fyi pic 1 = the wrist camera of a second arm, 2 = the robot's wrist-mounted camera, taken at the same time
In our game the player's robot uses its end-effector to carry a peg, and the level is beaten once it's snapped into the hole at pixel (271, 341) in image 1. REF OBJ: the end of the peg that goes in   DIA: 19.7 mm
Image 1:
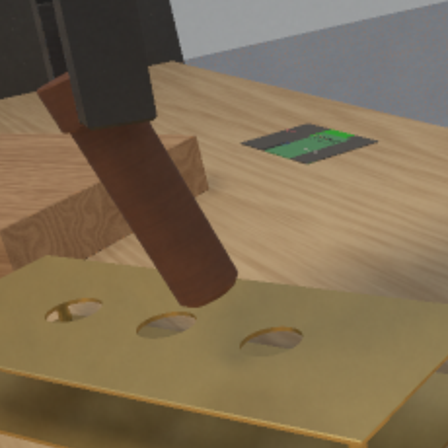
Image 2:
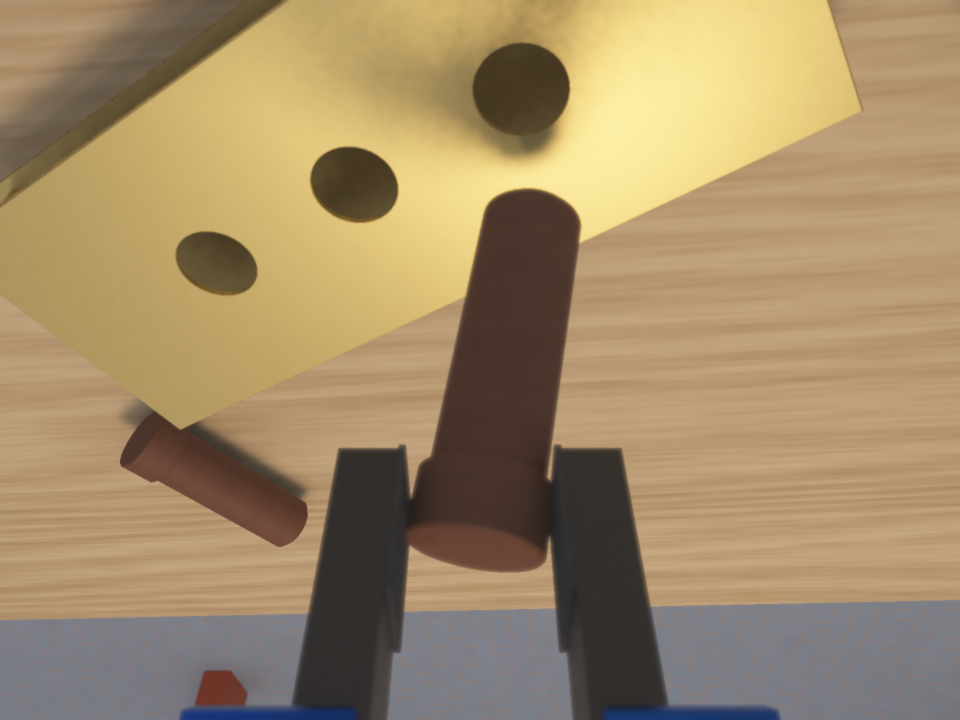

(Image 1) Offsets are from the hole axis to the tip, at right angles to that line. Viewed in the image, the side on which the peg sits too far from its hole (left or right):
Left

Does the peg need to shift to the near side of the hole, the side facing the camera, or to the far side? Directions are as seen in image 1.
far

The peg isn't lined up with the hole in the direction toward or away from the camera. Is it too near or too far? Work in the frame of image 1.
Too near

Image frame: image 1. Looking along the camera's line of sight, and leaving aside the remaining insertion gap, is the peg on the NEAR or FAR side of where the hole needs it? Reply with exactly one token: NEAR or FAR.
NEAR

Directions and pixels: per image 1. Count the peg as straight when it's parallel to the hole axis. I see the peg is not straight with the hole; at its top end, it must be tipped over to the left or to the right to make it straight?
It must be tipped to the right.

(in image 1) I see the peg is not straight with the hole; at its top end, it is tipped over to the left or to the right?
It is tipped to the left.

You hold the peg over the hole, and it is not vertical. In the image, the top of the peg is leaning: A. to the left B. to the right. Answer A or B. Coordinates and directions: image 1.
A
